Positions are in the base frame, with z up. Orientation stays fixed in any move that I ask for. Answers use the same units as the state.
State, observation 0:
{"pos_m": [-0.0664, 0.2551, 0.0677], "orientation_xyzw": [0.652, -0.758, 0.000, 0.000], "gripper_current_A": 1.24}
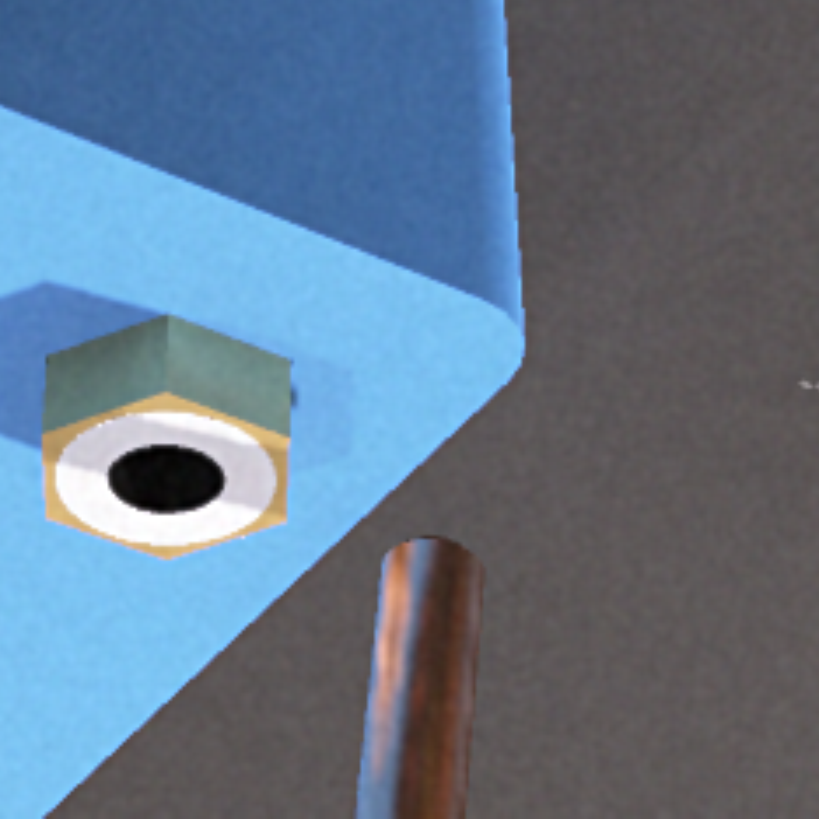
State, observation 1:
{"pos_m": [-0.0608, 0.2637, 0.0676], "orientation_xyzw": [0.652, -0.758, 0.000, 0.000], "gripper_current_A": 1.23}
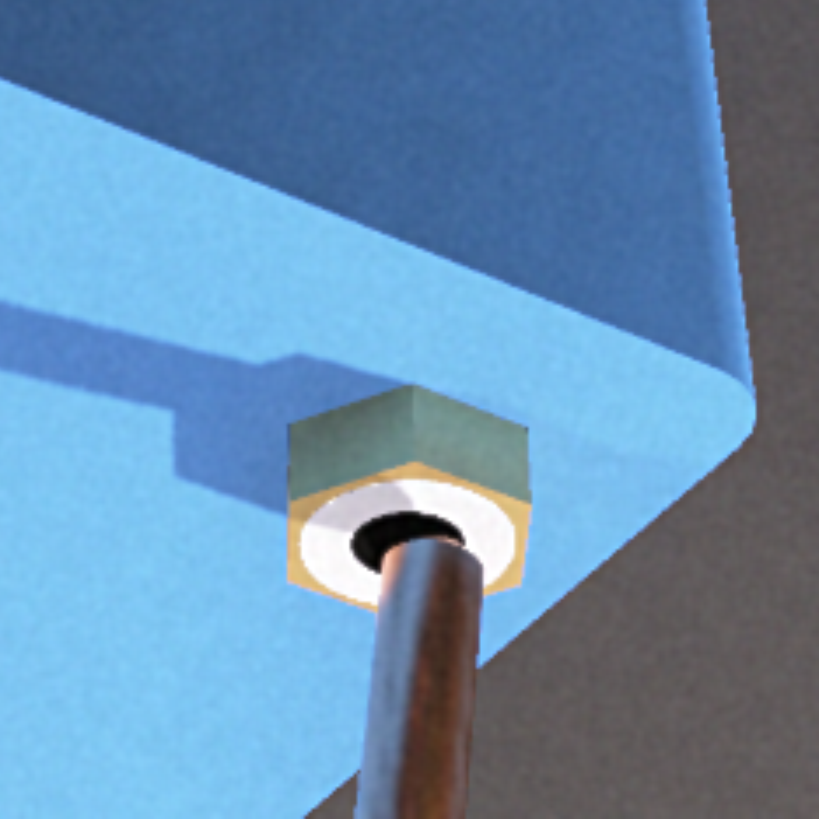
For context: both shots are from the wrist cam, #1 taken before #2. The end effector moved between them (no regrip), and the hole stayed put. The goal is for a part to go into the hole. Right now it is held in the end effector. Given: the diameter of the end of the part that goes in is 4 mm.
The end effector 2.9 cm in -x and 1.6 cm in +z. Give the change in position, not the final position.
[-0.0290, 0.0000, 0.0160]

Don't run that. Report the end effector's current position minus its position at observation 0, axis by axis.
[0.0056, 0.0086, -0.0001]
